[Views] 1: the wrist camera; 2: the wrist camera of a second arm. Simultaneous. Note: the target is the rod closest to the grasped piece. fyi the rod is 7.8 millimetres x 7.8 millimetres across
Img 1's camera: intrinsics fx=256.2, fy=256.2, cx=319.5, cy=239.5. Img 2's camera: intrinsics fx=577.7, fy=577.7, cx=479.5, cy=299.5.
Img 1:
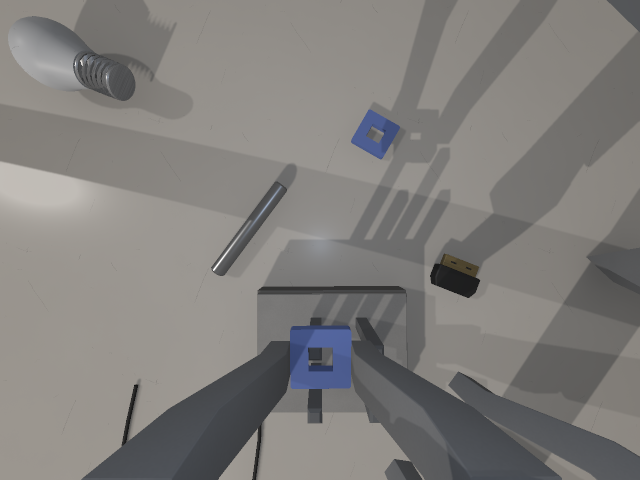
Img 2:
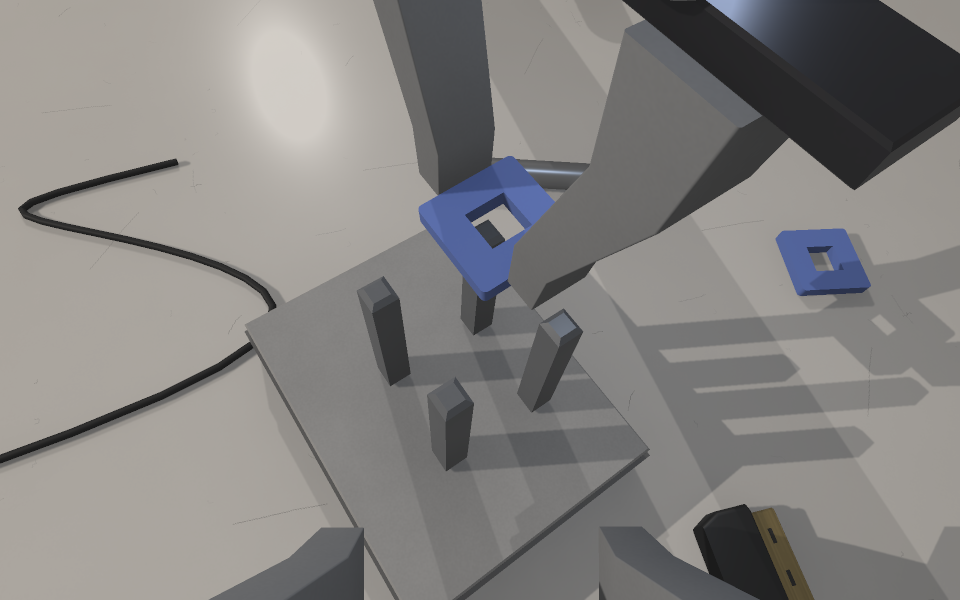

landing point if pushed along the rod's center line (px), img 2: (496, 238)
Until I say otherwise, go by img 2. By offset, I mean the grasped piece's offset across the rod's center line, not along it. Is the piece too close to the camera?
Yes.
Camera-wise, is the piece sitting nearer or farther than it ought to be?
nearer
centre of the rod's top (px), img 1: (314, 354)
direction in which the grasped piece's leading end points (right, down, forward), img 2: [0.01, 0.43, 0.90]
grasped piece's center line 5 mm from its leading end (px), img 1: (320, 359)
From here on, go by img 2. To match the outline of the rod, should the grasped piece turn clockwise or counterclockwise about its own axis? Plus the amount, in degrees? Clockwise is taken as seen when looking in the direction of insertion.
0 degrees
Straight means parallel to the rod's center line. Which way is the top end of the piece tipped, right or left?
It's tipped left.
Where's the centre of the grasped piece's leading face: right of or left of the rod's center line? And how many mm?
3.2 mm right
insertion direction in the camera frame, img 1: [0.00, 0.01, 1.00]
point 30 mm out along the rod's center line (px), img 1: (312, 386)
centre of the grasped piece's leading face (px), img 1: (320, 354)
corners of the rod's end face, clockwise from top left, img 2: (472, 230), (487, 222), (498, 234), (482, 243)
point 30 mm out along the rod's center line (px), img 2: (493, 153)
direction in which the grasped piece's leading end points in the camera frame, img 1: [-0.01, -0.06, 1.00]
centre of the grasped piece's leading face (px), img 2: (497, 230)
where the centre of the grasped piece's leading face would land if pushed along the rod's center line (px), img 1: (320, 351)
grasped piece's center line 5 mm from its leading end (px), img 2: (498, 220)
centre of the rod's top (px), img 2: (485, 232)
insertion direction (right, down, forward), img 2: [-0.05, 0.48, 0.88]
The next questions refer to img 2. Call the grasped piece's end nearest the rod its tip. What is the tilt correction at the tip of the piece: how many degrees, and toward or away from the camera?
3° toward the camera
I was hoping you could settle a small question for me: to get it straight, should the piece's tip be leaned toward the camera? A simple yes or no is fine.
Yes
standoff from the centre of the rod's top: 3.3 mm
